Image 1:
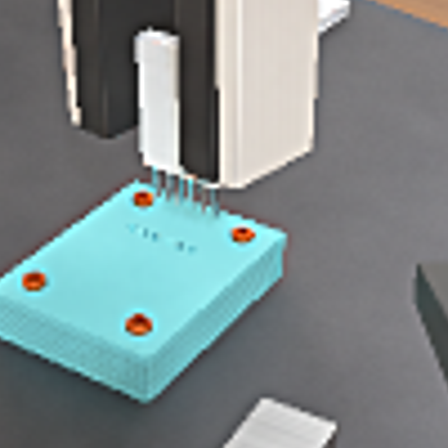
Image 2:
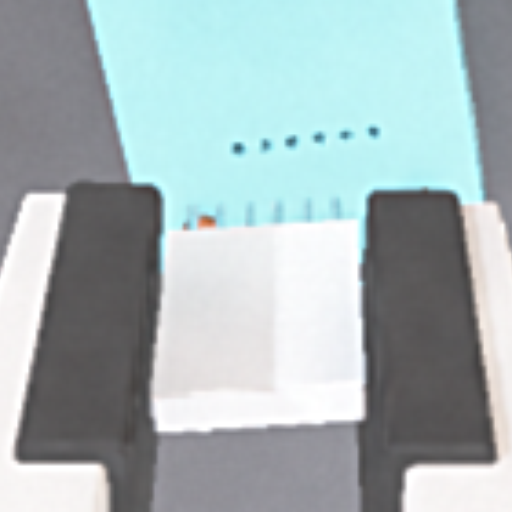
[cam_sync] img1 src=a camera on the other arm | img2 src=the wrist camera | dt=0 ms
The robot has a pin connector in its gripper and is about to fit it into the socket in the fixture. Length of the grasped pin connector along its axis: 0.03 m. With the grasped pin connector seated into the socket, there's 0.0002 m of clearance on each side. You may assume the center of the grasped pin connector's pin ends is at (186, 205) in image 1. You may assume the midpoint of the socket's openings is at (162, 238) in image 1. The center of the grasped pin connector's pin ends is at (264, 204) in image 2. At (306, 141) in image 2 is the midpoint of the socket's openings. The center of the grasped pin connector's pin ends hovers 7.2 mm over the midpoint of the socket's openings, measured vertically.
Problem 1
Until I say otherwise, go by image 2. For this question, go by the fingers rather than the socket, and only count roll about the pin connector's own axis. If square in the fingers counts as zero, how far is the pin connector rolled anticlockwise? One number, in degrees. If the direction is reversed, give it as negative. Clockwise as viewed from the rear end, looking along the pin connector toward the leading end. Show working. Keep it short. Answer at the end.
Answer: Across its leading end, its midline runs from (190, 208) to (339, 199)
Square in the fingers, that would run from (189, 202) to (339, 205)
So it's rolled about 5° anticlockwise
Answer: 5
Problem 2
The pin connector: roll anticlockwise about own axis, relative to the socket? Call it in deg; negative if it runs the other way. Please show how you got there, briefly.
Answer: Across its leading end, its midline runs from (190, 208) to (339, 199)
Matched to the socket, that would run from (191, 215) to (338, 192)
So it's rolled about 6° clockwise
Answer: -6
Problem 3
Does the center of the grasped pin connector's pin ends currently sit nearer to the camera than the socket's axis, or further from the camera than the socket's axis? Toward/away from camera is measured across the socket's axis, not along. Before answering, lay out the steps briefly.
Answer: Image 2: leading end at (264, 204), socket at (306, 141)
Image 1: leading end at (186, 205), socket at (162, 238)
Let g be the gap along the axis, d the offset away from image 2's camera, and s the offset to the right in image 2
s ≈ -2.9 mm
In image 2 it looks 6.1 mm out along the axis: 0.5 g + 0.87 d + 0.01 s = 6.1
In image 1 it looks 5.9 mm out along the axis: 0.84 g + 0.35 d + 0.41 s = 5.9
Solving: g = 7.2 mm, d = 2.9 mm
Answer: further
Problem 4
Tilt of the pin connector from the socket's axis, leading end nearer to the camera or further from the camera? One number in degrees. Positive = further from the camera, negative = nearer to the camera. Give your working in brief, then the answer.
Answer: If it were straight, the pin connector would be seen about 32° from end-on
It's seen about 31° from end-on
Its rear end leans 32 - 31 = 1° nearer to the camera, so its leading end points further from the camera
Answer: 1
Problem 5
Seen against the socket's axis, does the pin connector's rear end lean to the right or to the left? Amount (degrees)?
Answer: right, 4°
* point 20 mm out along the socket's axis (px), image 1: (164, 138)
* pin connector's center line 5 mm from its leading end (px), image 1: (185, 179)
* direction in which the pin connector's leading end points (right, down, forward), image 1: [0.05, 0.88, 0.47]
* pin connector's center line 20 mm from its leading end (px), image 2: (261, 331)
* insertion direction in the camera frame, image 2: [0.00, -0.45, 0.89]
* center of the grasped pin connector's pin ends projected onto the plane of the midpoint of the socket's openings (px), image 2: (271, 163)
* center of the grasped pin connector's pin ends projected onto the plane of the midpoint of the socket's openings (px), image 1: (185, 240)
